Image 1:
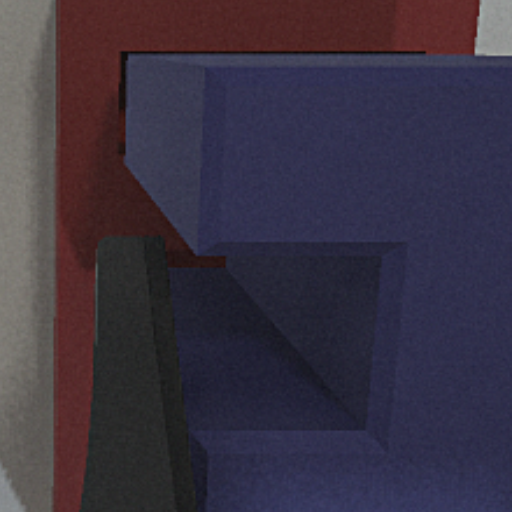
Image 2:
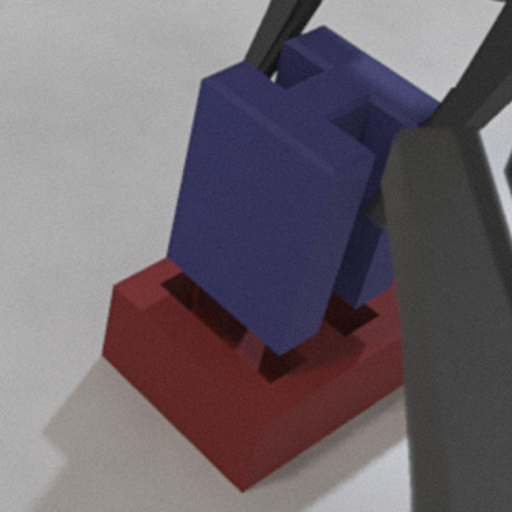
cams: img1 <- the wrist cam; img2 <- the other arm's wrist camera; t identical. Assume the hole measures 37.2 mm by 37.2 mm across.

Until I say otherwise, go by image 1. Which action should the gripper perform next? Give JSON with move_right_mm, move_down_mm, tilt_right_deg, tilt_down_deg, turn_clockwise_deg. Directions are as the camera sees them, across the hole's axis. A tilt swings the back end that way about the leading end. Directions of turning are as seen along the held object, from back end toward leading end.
{"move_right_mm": 0.0, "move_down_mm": -0.1, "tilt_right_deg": 0, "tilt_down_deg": 0, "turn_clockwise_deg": 0}
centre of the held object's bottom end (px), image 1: (278, 214)
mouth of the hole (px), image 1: (263, 203)
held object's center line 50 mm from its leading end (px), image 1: (449, 334)
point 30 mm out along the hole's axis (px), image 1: (331, 251)
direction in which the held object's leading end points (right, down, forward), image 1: [0.00, -0.26, 0.97]
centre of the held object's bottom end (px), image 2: (276, 275)
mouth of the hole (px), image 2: (269, 299)
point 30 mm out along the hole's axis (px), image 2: (296, 206)
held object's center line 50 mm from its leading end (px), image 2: (324, 105)
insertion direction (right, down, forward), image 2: [-0.07, 0.73, 0.68]
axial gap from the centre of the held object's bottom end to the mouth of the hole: 0.82 cm
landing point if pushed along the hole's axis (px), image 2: (269, 299)
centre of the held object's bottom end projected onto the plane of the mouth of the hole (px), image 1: (263, 203)

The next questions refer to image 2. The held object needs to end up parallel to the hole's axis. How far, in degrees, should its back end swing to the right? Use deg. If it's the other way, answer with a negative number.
0
